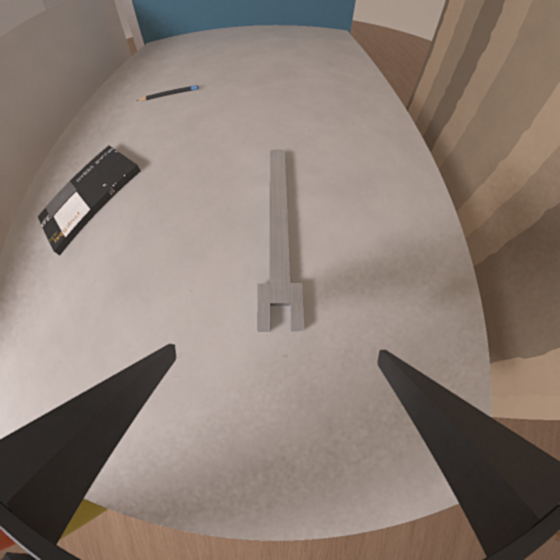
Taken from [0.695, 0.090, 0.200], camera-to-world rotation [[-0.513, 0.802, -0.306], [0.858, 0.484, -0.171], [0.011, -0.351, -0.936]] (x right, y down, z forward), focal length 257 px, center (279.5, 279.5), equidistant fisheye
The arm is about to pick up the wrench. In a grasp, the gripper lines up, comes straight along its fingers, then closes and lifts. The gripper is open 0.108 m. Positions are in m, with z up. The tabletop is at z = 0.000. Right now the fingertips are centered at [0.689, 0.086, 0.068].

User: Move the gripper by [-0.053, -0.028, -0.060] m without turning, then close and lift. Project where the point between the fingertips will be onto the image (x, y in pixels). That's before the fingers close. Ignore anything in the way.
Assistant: [281, 285]

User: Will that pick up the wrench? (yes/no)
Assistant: yes
